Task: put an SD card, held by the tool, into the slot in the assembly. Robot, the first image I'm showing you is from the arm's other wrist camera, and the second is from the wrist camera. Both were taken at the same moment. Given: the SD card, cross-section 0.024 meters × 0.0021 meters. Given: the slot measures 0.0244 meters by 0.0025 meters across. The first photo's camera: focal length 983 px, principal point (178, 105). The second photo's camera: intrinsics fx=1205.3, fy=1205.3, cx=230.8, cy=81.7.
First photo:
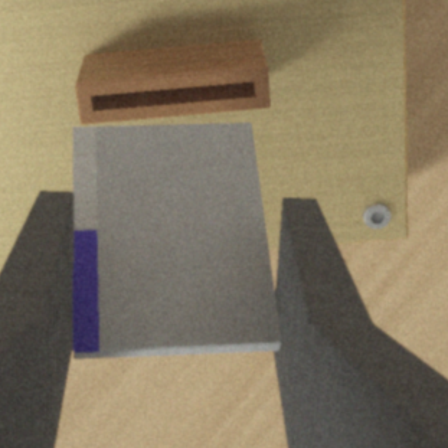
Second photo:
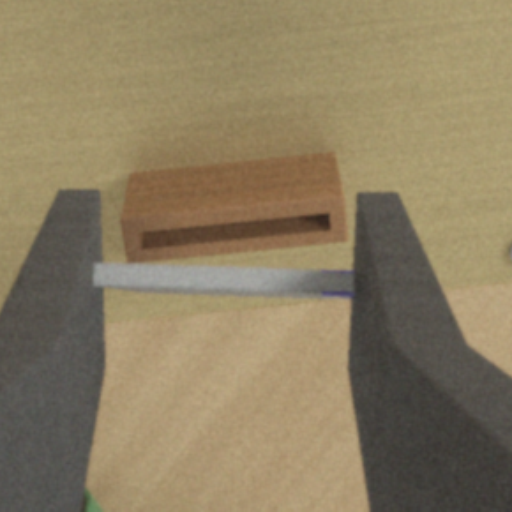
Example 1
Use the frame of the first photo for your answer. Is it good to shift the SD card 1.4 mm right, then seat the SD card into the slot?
No. Tilt the SD card's back end 5 degrees left and 32 degrees closer to the camera, pivoting on its leading end. Roll it 7 degrees counterclockwise, as seen from its back end. Then make that move, and guide it straight in.

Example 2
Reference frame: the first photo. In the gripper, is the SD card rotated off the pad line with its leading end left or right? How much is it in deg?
left, 5 degrees
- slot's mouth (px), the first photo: (173, 96)
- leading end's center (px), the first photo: (162, 128)
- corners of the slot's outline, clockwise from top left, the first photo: (90, 95), (255, 81), (256, 97), (92, 111)
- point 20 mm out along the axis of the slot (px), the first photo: (172, 150)
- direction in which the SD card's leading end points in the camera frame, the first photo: [-0.07, -0.79, 0.61]
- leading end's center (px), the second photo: (246, 287)
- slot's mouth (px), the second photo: (234, 231)
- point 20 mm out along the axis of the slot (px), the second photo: (234, 315)
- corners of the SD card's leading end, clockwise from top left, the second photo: (145, 275), (349, 281), (349, 299), (144, 293)
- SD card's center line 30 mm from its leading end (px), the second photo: (224, 278)
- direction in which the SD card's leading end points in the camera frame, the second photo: [0.08, 0.19, 0.98]
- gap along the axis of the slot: 13.4 mm
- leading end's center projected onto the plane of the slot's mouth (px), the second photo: (245, 233)
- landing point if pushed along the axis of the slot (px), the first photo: (163, 94)

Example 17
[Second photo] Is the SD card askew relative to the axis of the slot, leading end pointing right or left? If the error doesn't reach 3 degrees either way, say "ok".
right

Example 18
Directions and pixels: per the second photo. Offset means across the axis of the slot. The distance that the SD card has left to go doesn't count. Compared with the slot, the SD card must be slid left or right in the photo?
Left
